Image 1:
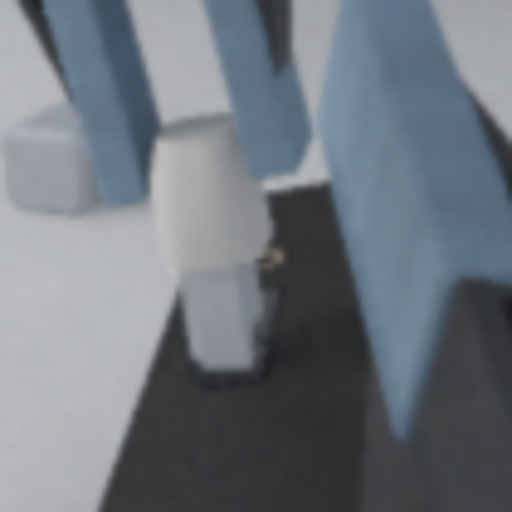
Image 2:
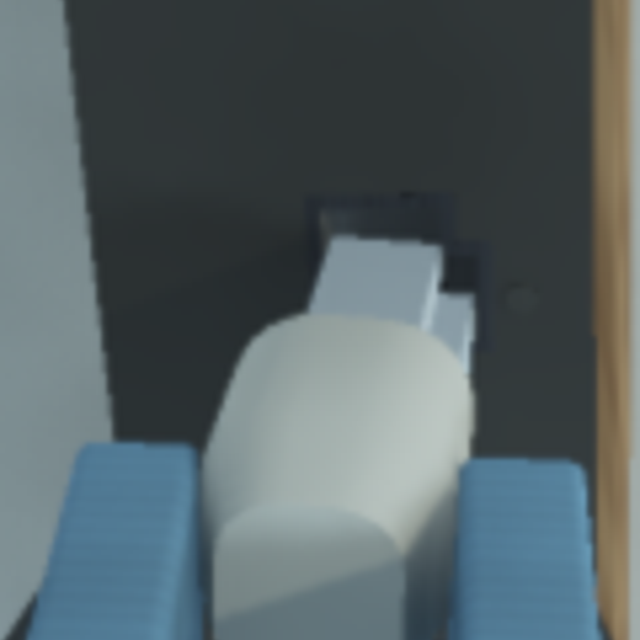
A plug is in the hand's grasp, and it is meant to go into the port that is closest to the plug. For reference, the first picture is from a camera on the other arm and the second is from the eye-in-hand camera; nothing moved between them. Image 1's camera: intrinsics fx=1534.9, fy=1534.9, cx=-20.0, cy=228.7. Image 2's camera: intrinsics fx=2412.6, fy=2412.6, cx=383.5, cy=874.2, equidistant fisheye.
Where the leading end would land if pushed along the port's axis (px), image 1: (238, 361)
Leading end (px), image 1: (235, 351)
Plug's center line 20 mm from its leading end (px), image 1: (212, 217)
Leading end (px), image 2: (383, 323)
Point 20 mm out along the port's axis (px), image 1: (205, 231)

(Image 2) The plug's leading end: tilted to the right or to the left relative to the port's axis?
Right

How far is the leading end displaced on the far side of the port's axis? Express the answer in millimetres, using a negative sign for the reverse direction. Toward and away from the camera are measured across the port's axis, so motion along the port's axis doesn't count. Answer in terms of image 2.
+1.1
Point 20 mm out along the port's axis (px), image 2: (364, 450)

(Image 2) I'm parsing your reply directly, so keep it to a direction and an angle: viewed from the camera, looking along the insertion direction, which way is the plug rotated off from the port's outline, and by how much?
clockwise 5°

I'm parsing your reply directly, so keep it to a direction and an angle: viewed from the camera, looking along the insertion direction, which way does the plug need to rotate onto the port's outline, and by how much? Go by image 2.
counterclockwise 5°
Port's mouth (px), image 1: (237, 364)
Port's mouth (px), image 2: (384, 298)
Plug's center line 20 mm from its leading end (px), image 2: (341, 479)
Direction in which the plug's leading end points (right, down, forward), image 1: [0.21, 0.93, 0.30]
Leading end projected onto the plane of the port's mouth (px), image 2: (385, 313)
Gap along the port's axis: 1.5 mm
